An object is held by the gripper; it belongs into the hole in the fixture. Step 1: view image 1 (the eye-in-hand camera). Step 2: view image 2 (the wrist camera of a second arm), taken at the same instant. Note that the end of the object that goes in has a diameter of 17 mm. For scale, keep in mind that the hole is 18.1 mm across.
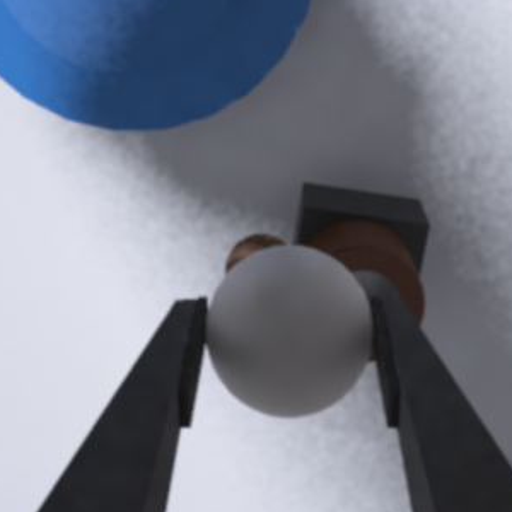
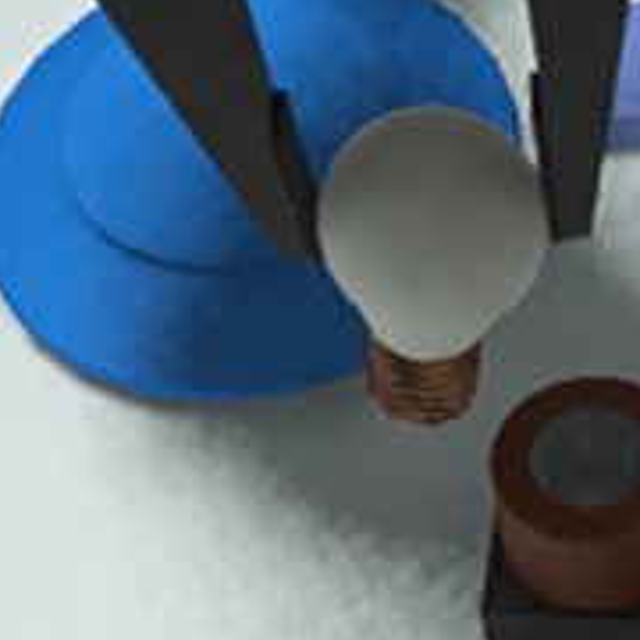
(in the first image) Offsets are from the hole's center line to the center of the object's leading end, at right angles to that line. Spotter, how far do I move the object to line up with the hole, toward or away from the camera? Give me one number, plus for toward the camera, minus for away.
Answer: -14 mm

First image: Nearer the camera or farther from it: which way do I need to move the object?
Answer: Farther from it.

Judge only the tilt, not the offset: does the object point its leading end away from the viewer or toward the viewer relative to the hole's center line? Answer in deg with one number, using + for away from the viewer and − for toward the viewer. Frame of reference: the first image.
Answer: 1
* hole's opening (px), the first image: (362, 306)
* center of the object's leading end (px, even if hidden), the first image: (259, 266)
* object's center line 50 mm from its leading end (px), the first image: (303, 361)
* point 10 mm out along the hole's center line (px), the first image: (366, 324)
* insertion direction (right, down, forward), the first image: [0.00, -0.21, 0.98]
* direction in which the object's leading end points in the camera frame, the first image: [-0.19, -0.17, 0.97]
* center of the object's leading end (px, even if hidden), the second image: (421, 386)
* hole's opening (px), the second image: (590, 456)
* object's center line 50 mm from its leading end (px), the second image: (439, 151)
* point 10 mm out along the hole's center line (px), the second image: (585, 418)
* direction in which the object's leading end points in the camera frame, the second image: [-0.17, 0.57, 0.80]
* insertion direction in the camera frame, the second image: [0.01, 0.53, 0.85]
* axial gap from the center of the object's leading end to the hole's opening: 5 mm
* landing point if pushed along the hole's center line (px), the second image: (425, 404)
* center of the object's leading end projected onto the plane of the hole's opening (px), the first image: (260, 259)

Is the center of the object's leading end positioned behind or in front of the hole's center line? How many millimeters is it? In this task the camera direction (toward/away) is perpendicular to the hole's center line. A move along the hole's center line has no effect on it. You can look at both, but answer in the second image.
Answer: behind, 15 mm

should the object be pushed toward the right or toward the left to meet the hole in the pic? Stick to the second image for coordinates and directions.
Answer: toward the right

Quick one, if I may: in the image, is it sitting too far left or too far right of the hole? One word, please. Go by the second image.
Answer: left
